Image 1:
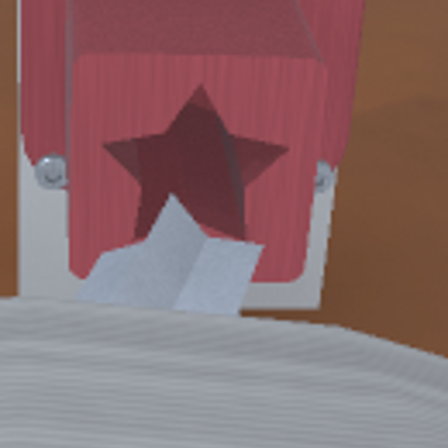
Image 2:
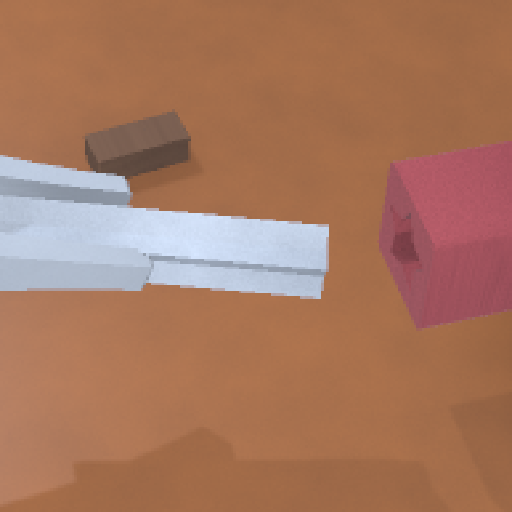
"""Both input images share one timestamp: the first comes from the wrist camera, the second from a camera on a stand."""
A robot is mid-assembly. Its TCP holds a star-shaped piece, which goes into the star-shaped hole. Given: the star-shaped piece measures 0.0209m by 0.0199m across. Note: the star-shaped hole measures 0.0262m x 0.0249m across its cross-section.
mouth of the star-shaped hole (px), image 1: [194, 172]
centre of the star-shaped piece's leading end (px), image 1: [185, 273]
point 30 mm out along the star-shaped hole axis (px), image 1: [216, 290]
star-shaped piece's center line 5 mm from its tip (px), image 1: [177, 291]
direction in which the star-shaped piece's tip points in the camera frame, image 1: [0.30, -0.54, 0.79]
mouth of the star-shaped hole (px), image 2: [404, 246]
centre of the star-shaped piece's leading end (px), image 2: [323, 258]
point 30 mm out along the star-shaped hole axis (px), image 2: [302, 266]
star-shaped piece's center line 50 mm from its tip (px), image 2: [144, 242]
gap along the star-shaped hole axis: 22.7 mm
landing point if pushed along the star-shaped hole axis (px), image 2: [400, 244]
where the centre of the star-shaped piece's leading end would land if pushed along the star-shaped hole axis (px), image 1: [172, 186]
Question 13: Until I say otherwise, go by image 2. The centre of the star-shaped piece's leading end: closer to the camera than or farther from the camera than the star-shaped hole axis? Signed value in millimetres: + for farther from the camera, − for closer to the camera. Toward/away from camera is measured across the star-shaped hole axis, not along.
3.6
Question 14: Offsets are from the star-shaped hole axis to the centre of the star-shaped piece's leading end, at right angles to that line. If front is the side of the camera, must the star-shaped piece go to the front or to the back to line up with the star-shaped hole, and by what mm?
To the front, 3.6 mm.
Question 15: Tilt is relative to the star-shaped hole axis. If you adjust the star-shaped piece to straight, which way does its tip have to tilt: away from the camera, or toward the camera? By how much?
Away from the camera, 8 degrees
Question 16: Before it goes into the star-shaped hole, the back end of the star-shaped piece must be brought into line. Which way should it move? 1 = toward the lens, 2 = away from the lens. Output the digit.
1
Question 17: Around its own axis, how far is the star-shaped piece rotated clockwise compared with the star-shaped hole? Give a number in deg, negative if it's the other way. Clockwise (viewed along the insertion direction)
-13
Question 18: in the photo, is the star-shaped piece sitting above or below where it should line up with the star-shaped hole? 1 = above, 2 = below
1
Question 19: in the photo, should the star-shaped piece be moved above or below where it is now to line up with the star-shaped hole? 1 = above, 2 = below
2
